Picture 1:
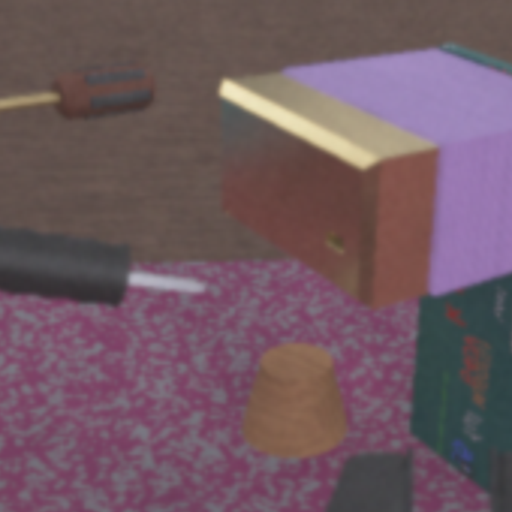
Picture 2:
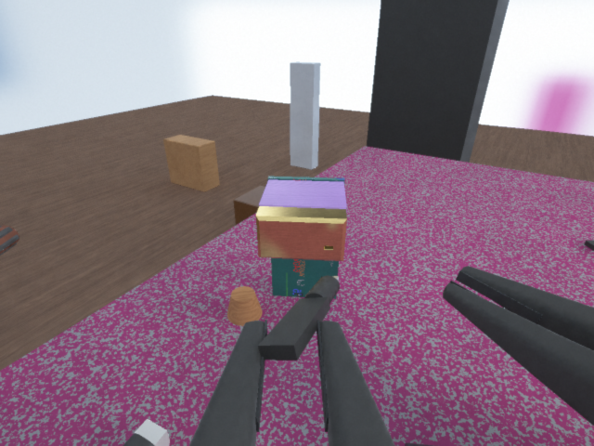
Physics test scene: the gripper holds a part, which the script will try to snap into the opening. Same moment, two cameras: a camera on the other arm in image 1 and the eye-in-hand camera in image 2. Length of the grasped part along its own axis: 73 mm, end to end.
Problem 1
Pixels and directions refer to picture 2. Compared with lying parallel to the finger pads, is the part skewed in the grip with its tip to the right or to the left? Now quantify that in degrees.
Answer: 21° right
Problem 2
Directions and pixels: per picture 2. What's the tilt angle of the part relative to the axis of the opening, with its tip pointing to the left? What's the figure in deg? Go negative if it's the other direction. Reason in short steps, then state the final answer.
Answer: Tip at [335, 277]
50 mm back along its center line: [301, 320]
If it were straight, that would be at [337, 357]
The difference has a component of 34.9 px to the left
At about 2.72 px/mm, that's 34.9 / 2.72 = 12.8 mm
Its rear end leans asin(12.8 / 50) = 15° that way, so its tip points to the right
Final answer: -15
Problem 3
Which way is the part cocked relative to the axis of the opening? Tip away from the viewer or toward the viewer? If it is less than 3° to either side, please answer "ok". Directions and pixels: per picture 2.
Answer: Away
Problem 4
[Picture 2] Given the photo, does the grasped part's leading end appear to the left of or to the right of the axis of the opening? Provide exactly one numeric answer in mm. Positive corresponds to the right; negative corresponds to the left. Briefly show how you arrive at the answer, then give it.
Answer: Tip at [335, 277], opening at [328, 247]
Gap along the axis ≈ 26.5 mm
Pushed straight in, it lands at [334, 248]
Its miss has a component of 5.3 px to the right
Scale that way ≈ 1.8 px/mm
Offset = 5.3 / 1.8 = 2.9 mm
Final answer: 2.9
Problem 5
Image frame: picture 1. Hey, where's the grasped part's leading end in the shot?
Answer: [202, 286]
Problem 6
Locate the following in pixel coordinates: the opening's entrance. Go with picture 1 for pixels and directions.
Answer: [334, 241]
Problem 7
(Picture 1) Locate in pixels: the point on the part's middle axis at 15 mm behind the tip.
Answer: [103, 273]
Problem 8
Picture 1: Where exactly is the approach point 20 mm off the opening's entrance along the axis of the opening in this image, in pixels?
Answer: [230, 268]
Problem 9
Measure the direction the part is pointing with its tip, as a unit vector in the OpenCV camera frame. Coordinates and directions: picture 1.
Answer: [0.86, 0.18, 0.48]
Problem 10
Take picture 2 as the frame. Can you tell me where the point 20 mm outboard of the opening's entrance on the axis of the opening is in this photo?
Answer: [329, 268]
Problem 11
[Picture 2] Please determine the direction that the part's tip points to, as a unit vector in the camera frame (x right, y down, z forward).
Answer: [0.35, -0.20, 0.91]
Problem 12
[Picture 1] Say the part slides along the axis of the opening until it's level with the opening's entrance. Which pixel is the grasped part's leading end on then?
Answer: [344, 249]
